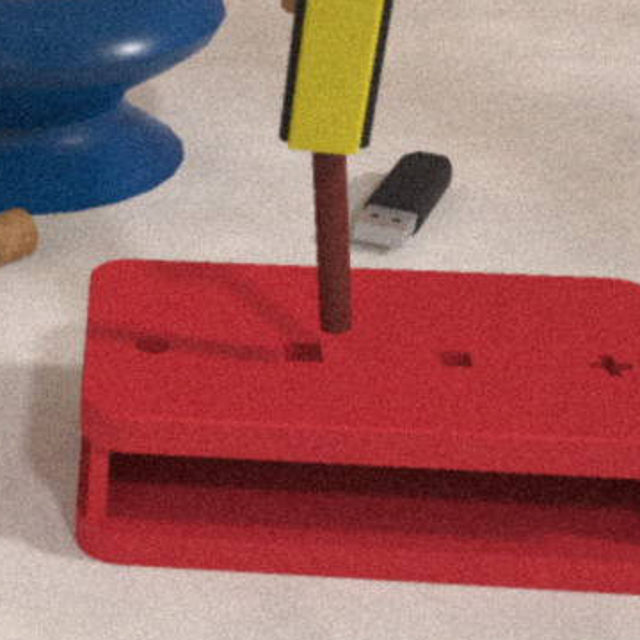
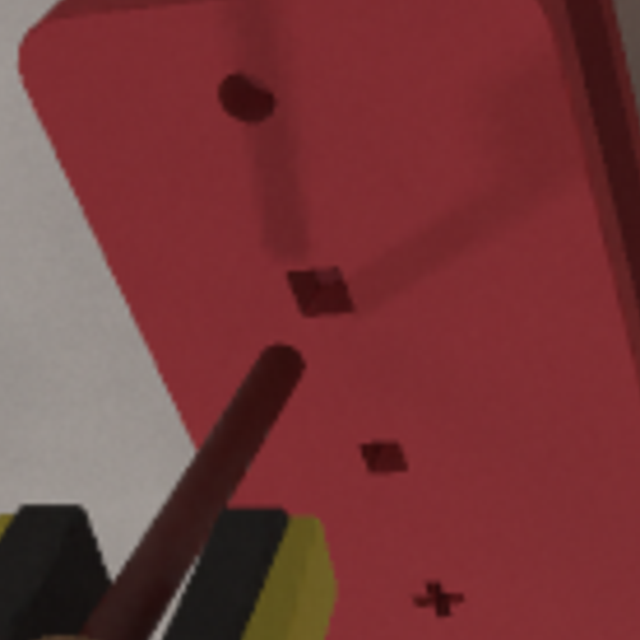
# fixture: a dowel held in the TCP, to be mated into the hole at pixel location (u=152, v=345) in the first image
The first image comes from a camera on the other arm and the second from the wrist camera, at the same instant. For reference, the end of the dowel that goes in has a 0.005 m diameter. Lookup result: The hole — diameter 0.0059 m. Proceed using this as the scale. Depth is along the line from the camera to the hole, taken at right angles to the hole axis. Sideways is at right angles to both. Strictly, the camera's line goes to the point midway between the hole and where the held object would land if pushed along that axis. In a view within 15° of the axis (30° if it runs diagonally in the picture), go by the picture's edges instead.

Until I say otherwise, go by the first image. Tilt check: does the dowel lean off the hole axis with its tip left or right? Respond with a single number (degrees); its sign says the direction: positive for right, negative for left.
10
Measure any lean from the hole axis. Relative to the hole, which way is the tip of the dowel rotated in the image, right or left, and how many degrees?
Right, 10 degrees
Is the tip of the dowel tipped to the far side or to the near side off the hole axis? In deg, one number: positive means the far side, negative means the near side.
-3
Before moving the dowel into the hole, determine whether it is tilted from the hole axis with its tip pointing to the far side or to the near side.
Near side
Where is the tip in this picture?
(336, 327)
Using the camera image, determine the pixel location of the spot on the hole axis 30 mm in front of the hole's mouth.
(165, 176)
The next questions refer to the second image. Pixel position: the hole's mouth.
(246, 98)
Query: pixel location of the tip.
(281, 364)
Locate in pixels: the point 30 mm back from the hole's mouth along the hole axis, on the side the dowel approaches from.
(127, 272)
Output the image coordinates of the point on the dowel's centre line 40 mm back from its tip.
(136, 602)
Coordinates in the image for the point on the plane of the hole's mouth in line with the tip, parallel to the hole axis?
(301, 324)
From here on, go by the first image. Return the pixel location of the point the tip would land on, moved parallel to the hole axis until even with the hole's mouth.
(330, 364)
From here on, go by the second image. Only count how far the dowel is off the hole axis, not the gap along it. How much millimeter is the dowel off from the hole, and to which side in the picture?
16 mm to the right
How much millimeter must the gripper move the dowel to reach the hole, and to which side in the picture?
16 mm to the left
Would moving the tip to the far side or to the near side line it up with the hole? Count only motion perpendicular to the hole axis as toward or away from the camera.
Near side
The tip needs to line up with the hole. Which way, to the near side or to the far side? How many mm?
Near side, 24 mm
